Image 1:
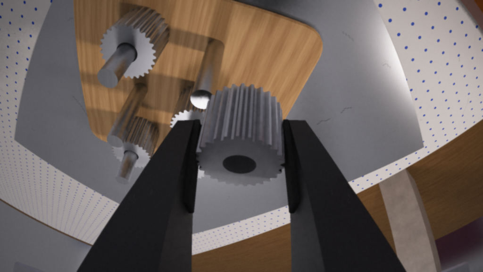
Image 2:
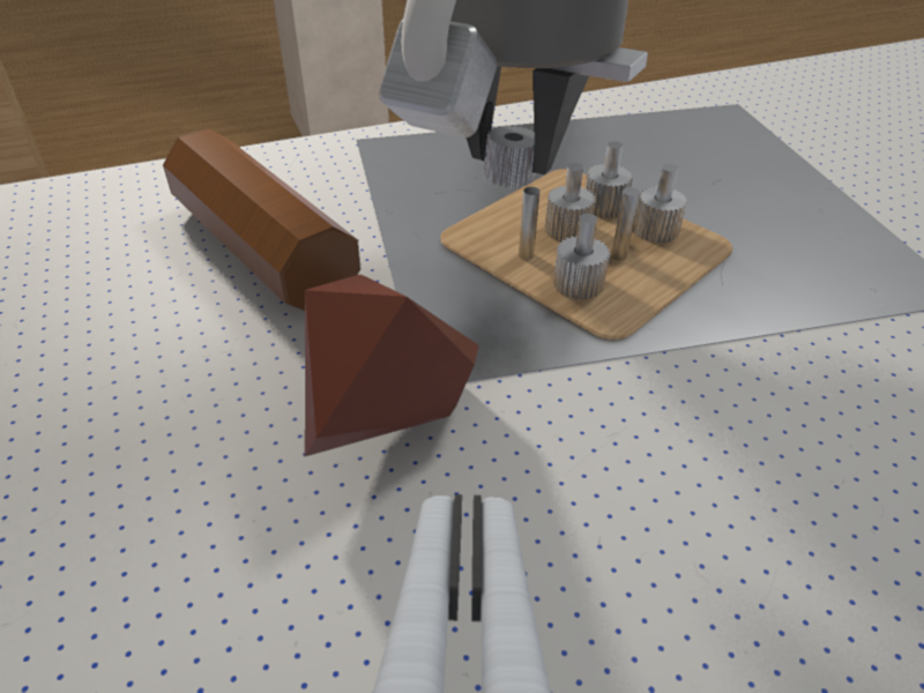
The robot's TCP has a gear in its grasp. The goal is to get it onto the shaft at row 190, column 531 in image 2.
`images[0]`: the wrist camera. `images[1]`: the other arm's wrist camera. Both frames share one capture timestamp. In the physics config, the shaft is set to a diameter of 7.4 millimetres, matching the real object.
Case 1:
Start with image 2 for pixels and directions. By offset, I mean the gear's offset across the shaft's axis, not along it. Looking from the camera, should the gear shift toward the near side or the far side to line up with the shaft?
Near side
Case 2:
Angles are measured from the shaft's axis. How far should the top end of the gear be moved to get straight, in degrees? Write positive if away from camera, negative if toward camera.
-2°
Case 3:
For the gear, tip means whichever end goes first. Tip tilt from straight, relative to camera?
2° toward the camera.
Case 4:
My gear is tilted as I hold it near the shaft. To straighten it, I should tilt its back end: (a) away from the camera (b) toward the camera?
b
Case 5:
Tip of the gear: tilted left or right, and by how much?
Left by 3°
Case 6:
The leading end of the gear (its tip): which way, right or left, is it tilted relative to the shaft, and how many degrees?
Left, 3°
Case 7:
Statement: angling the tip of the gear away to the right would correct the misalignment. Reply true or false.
true
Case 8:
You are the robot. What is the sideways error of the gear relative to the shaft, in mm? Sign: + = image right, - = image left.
-10.4 mm
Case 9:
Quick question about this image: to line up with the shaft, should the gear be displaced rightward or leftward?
It should be displaced rightward.
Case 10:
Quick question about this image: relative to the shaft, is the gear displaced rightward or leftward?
It's displaced leftward.
